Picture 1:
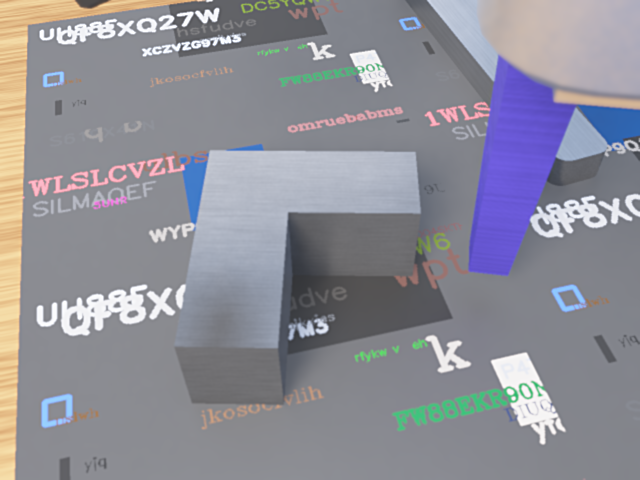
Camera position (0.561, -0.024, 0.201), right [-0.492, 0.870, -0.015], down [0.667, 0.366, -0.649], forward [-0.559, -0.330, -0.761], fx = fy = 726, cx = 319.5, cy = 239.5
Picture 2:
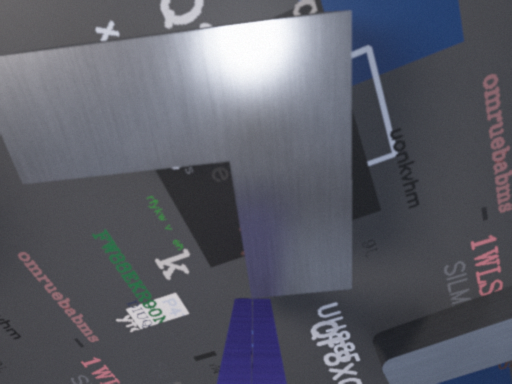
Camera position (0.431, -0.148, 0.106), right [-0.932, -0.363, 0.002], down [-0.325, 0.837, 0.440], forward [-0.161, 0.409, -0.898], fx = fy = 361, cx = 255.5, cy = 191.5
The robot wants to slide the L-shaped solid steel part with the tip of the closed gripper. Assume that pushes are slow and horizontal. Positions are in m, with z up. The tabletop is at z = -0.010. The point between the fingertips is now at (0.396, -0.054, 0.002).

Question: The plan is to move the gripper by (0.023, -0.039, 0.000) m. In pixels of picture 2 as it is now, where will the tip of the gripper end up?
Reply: (229, 204)

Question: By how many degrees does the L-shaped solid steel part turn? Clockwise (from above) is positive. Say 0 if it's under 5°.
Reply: 0

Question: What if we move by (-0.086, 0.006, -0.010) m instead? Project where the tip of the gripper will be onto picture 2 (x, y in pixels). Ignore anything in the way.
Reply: (425, 353)
